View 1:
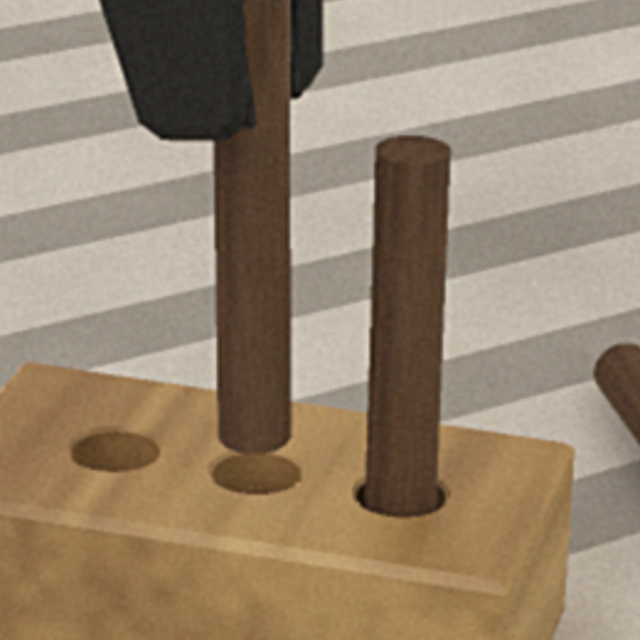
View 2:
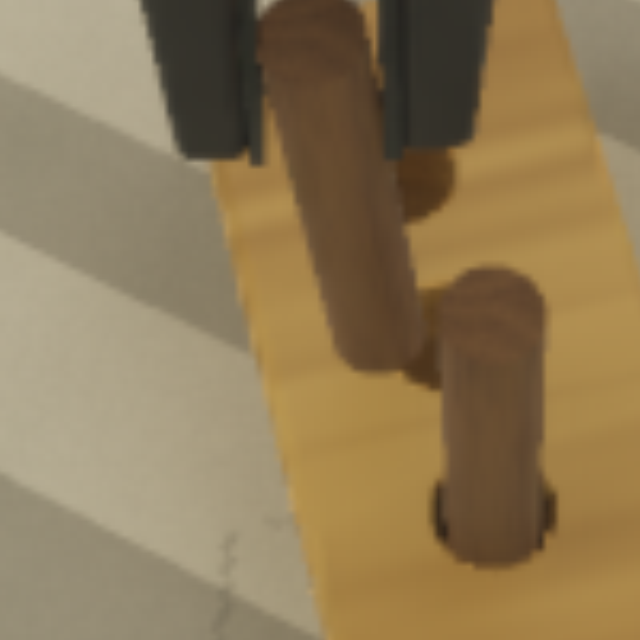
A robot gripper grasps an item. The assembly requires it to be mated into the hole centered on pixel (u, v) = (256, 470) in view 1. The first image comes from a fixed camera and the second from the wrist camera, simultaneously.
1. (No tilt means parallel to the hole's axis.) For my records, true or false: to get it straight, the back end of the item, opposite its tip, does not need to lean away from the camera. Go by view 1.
False

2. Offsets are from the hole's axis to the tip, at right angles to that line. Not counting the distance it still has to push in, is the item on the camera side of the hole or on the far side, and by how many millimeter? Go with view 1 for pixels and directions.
On the camera side, 4.6 mm.

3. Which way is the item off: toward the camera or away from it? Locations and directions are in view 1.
Toward the camera, 4.6 mm.
